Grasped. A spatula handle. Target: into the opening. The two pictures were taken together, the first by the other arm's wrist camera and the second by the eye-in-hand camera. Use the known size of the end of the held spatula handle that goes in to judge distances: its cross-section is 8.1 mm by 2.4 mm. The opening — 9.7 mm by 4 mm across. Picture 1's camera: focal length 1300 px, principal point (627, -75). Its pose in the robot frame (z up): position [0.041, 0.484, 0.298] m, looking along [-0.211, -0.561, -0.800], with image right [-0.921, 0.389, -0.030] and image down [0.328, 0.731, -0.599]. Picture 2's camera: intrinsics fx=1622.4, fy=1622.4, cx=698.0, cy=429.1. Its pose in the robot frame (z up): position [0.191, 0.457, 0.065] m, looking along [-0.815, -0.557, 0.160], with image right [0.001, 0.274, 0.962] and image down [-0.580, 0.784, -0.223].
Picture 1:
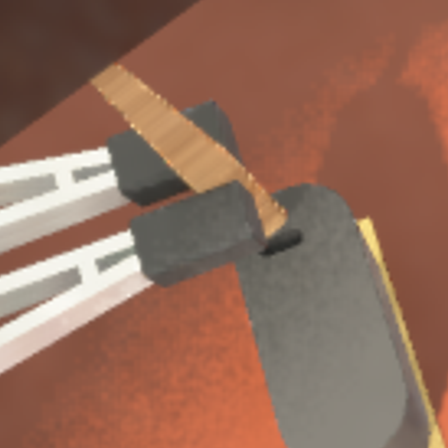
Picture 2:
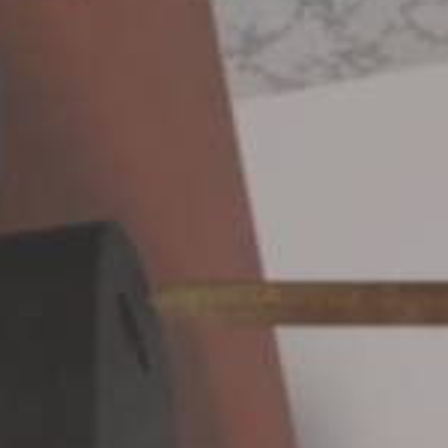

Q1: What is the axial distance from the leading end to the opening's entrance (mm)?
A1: 2 mm
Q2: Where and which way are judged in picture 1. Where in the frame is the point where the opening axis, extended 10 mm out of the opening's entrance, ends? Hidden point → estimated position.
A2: (269, 226)
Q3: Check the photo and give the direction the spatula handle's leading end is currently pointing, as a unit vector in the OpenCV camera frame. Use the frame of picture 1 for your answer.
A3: [-0.08, 0.37, 0.92]
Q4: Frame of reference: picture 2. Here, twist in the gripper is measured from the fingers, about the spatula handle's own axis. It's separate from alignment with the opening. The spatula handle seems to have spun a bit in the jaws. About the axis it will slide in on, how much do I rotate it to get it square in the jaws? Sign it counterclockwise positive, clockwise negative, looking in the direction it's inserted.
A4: -19.6°
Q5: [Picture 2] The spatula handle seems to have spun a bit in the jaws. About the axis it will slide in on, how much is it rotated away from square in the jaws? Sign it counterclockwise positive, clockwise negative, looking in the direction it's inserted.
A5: 19.6°
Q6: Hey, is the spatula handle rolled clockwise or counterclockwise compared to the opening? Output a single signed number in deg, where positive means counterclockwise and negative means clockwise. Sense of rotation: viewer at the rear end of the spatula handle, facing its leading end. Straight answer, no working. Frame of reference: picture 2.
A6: 19.6
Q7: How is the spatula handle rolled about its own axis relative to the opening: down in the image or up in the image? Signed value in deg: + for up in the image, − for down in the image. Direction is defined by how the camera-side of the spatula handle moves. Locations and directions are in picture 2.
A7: -19.6
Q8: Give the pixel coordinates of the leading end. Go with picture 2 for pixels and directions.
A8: (157, 304)
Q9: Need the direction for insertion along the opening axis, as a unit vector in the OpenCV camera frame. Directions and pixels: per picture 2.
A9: [-0.98, 0.16, -0.11]
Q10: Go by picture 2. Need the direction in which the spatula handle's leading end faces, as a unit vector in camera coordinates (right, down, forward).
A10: [-1.00, 0.00, 0.00]
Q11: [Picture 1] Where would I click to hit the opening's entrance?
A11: (280, 242)
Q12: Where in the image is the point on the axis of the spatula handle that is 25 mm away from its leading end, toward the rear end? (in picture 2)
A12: (421, 304)
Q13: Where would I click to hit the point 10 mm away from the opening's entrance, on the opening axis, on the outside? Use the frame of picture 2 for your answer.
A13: (240, 314)
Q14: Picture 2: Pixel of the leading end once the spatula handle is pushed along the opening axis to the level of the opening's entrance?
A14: (131, 307)
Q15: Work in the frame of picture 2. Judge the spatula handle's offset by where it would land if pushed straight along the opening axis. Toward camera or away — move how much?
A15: 2 mm toward the camera.
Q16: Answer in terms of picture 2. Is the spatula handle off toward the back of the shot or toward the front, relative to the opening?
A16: Toward the back
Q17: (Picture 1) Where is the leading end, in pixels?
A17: (273, 228)
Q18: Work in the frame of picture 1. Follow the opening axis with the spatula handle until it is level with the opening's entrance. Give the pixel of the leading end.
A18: (276, 232)
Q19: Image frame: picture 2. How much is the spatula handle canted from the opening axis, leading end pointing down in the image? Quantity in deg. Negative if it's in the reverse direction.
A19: -8.3
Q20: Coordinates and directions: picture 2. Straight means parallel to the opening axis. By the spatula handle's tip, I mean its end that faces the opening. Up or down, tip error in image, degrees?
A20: Up 8.3°
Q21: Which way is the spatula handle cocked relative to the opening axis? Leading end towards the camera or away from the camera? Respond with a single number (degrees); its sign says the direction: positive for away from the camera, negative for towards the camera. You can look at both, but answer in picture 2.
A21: 7.6
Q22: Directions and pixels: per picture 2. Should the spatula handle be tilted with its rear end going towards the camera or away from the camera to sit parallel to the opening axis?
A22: Away
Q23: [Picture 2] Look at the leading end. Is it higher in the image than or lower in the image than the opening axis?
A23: Higher
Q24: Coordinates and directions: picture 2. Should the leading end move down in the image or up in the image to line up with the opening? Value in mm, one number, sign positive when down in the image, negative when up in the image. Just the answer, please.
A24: 2
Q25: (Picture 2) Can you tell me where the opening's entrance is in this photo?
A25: (132, 331)
